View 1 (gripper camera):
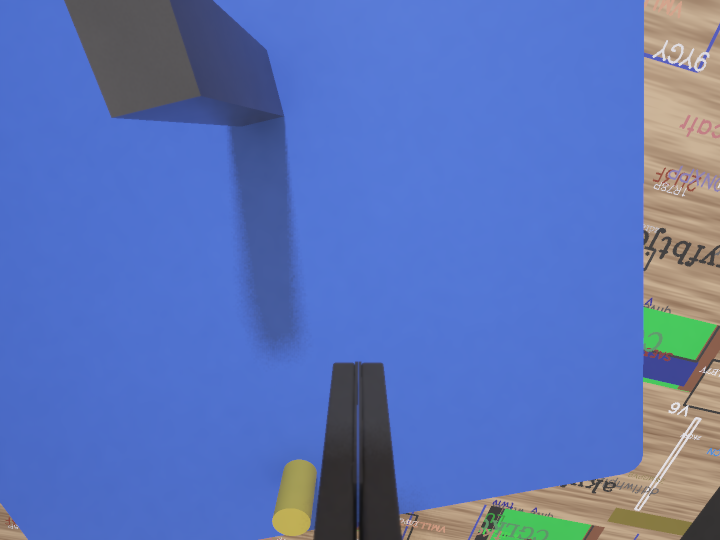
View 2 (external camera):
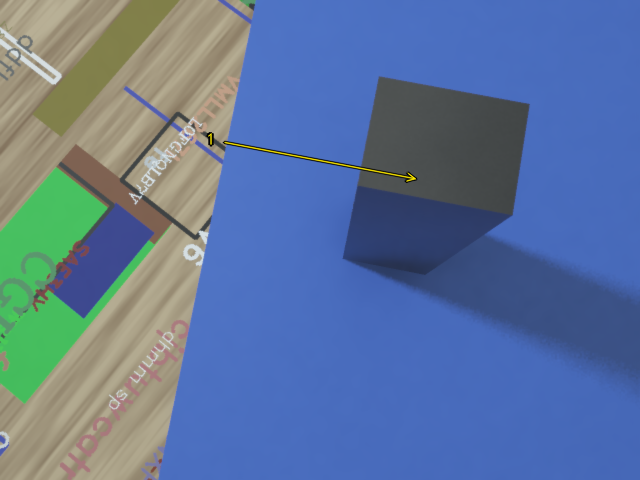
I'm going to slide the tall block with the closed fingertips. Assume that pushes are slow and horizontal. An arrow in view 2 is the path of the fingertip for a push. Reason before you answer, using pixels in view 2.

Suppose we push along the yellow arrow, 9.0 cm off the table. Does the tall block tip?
Center of mass: [408, 204]
Path: [224, 142] to [415, 178]
The push is 9.0 cm up, and the edge of the base is 1.7 cm past the center of mass.
Tipping takes table friction over about 0.2, and most tables have more.
Answer: Yes.
